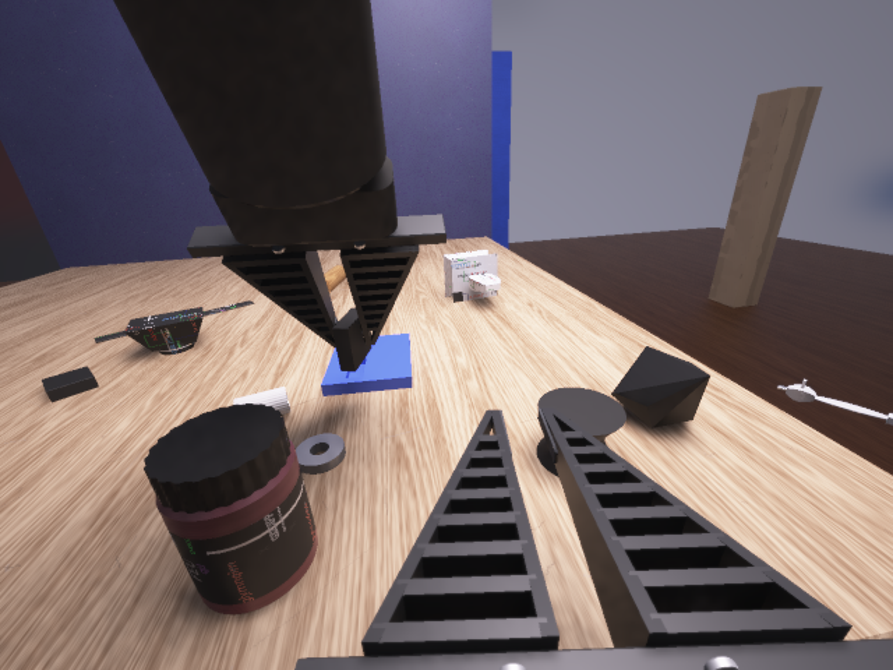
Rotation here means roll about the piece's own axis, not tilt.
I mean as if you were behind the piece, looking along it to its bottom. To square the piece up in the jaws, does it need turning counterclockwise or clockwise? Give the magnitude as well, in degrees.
Counterclockwise, 18°
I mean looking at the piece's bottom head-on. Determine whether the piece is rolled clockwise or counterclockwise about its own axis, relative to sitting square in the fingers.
Counterclockwise
